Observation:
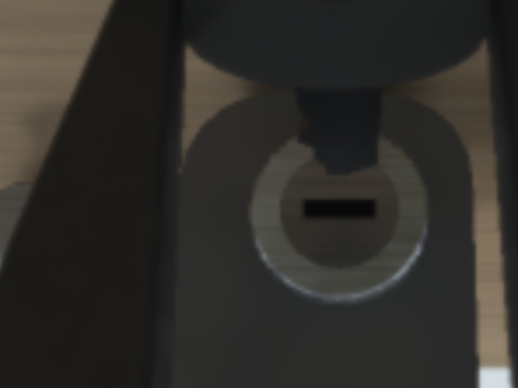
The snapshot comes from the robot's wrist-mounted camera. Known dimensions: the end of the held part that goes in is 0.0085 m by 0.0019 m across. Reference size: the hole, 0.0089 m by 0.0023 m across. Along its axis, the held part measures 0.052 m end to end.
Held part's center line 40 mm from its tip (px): [336, 8]
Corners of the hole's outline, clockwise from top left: [303, 199], [376, 199], [376, 218], [302, 218]
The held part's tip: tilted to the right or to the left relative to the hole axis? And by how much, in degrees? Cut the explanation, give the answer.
Left, 2°
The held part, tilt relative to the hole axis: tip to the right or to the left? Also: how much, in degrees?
Left, 2°
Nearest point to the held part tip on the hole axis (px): [335, 175]
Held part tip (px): [338, 166]
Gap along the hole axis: 14.4 mm
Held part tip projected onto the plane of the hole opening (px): [341, 200]
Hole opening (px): [339, 208]
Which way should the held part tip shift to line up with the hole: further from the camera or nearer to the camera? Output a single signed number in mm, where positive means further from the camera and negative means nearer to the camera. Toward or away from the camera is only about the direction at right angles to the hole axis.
-1.0
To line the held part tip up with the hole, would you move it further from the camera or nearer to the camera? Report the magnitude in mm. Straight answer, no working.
Nearer, 1.0 mm
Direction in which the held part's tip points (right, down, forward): [-0.01, 0.45, 0.89]
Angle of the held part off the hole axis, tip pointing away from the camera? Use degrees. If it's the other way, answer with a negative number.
-2
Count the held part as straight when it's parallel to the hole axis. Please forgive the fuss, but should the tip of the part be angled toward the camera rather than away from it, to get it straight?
No
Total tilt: 3°
